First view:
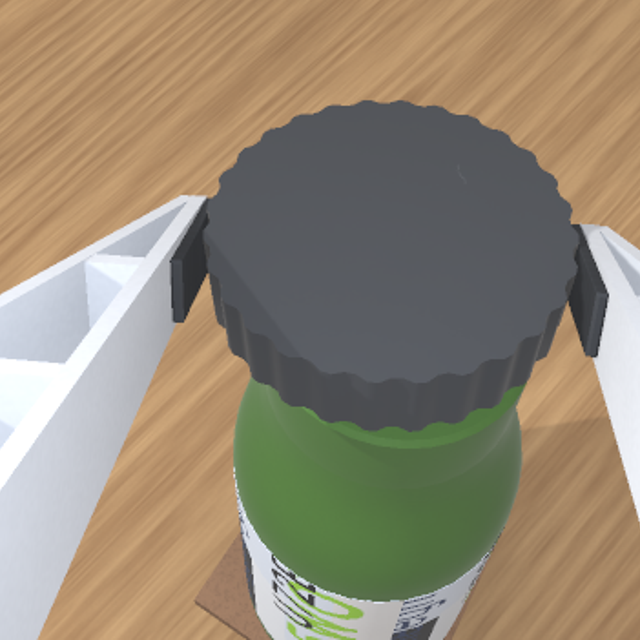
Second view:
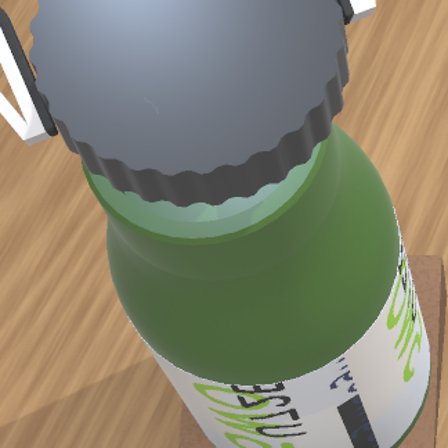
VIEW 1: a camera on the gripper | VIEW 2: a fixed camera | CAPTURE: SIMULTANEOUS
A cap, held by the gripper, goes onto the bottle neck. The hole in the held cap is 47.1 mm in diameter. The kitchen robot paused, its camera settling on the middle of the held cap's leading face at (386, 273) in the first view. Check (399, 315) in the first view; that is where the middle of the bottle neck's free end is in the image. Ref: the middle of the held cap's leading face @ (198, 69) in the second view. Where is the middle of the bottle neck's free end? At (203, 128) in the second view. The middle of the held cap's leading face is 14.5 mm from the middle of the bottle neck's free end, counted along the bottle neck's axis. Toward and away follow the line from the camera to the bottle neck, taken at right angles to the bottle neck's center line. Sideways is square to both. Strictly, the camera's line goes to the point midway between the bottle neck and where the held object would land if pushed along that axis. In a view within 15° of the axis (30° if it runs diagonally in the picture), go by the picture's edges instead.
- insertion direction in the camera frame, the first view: [-0.04, 0.65, 0.76]
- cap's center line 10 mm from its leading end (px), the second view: (188, 39)
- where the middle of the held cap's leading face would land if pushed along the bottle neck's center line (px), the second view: (216, 111)
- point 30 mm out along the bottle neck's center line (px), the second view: (163, 39)
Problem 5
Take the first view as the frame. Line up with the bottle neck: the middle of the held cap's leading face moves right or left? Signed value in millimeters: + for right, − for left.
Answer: 3.2
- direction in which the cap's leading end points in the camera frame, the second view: [-0.03, 0.32, 0.95]
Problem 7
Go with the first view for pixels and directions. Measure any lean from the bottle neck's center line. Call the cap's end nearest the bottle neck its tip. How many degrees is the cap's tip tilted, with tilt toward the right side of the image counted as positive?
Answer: 3°
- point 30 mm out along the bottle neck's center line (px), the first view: (421, 197)
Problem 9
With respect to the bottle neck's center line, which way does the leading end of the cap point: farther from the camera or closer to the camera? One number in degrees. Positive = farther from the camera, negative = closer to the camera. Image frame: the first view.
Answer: -2
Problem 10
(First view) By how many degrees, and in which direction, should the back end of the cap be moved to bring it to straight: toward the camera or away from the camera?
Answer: 2°, toward the camera
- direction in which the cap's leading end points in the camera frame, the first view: [0.00, 0.68, 0.73]
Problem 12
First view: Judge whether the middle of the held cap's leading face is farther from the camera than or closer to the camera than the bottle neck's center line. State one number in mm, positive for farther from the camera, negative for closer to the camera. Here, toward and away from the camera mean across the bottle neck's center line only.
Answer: -2.5
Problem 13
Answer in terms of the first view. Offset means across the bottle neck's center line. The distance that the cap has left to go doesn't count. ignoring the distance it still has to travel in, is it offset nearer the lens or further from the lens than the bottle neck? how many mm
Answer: nearer the lens, 2.5 mm
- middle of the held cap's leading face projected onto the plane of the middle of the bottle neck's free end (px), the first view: (378, 325)
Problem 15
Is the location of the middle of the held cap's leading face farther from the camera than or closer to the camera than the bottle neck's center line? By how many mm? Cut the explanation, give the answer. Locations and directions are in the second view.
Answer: 2.3 mm farther
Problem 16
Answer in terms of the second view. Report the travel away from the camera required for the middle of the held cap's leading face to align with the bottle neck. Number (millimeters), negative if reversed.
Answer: -2.3
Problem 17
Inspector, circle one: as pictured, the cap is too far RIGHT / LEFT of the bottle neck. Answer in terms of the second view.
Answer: Right
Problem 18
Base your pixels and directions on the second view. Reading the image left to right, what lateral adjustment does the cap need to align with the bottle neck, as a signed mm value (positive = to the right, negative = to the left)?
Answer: -3.4 mm
